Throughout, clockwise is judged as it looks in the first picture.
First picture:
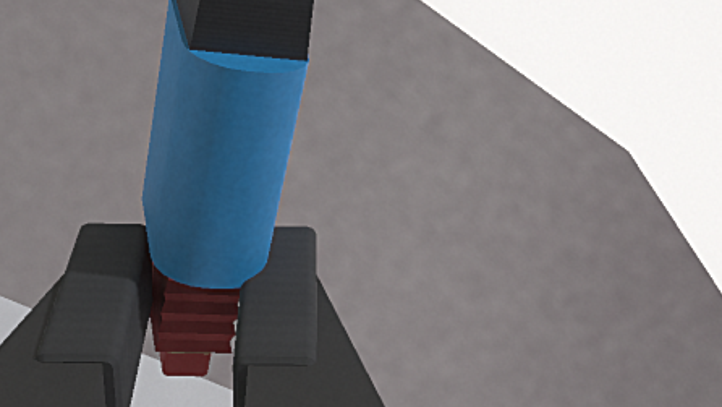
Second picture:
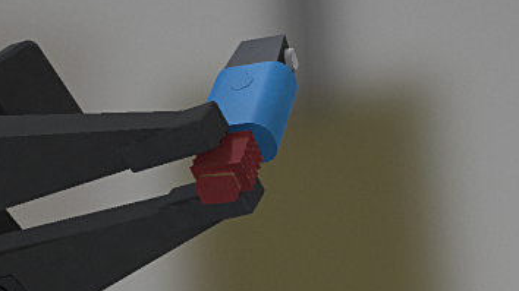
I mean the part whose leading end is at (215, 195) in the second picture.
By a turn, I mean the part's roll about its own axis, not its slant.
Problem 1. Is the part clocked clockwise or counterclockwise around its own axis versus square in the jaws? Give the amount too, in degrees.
11.6° counterclockwise
